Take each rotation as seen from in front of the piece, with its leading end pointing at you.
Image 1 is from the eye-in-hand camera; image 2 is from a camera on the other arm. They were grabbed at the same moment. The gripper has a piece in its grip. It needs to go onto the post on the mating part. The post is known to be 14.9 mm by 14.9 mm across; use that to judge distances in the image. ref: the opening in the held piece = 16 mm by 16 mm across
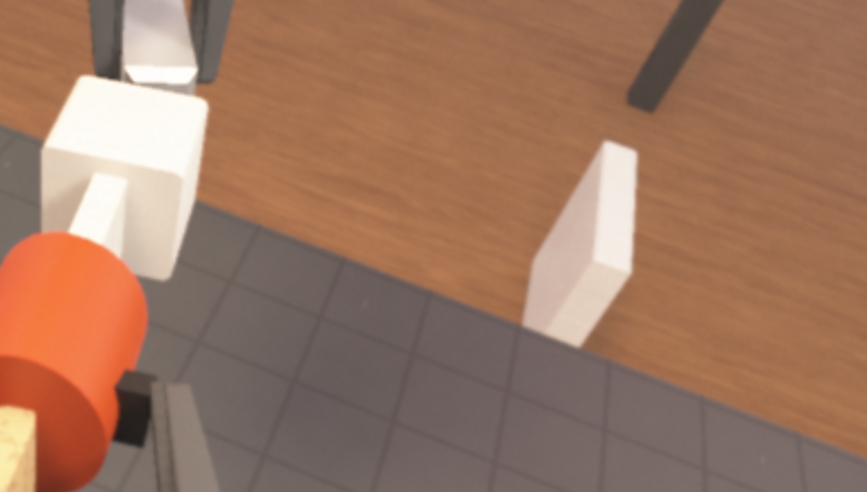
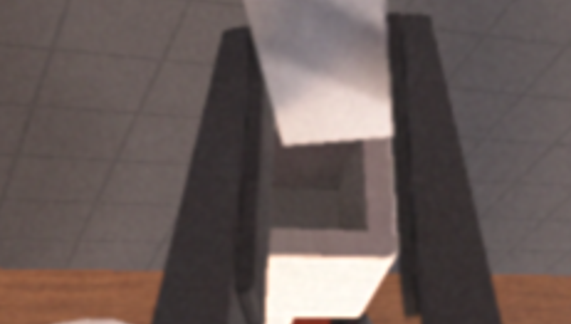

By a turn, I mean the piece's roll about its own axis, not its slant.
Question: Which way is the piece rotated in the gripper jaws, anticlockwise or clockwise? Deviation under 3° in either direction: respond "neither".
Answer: Anticlockwise
